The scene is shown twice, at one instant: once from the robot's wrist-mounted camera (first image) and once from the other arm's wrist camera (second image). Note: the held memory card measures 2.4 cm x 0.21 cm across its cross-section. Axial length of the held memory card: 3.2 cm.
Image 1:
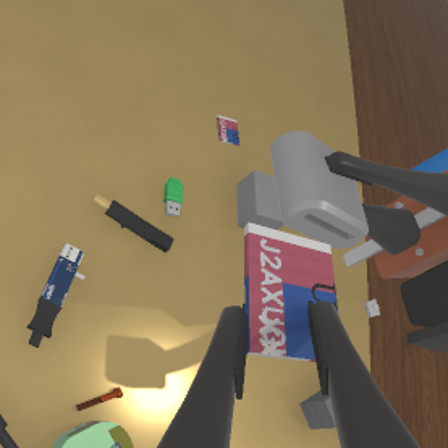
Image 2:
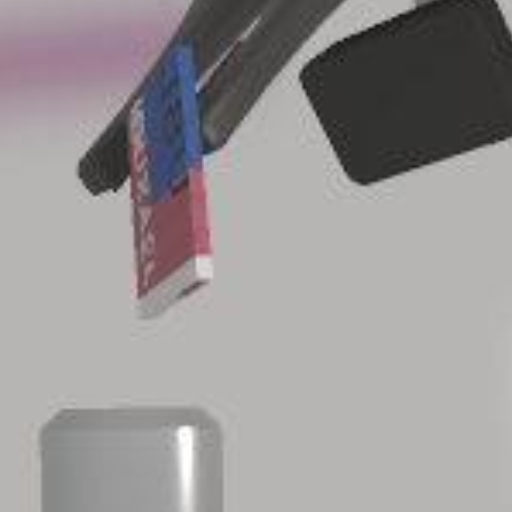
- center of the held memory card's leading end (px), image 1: (289, 235)
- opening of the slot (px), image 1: (330, 227)
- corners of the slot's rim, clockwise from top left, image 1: (302, 217), (309, 213), (355, 237), (348, 240)
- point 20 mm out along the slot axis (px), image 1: (343, 284)
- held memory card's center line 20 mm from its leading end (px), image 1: (293, 309)
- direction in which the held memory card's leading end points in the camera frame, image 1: [-0.04, -0.81, 0.58]
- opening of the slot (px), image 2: (142, 411)
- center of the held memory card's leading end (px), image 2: (173, 301)
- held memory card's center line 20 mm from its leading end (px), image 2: (162, 161)
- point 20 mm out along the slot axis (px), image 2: (139, 218)
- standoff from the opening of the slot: 15.0 mm
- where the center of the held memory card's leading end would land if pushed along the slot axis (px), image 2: (175, 414)
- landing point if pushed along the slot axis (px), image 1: (280, 188)
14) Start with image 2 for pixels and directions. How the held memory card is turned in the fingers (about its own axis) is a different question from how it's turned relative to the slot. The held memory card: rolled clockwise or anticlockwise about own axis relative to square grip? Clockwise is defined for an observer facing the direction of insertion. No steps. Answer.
clockwise
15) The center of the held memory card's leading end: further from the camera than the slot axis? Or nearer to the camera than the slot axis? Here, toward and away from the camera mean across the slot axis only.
further
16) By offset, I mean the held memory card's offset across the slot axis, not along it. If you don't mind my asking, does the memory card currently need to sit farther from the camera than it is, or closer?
closer
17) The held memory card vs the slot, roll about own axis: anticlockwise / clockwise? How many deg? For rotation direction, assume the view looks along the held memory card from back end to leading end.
anticlockwise, 17 degrees
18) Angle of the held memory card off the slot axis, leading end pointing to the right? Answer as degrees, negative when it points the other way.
+3
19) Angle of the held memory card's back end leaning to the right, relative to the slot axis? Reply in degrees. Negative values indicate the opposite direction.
-3
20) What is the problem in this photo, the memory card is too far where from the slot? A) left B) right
B
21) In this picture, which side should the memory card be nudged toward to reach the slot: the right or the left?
It should be nudged toward the left.
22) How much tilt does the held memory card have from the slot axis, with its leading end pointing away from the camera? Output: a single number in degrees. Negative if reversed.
-5
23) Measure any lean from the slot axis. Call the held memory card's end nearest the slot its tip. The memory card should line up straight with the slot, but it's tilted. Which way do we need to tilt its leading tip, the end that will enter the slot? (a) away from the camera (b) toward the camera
a
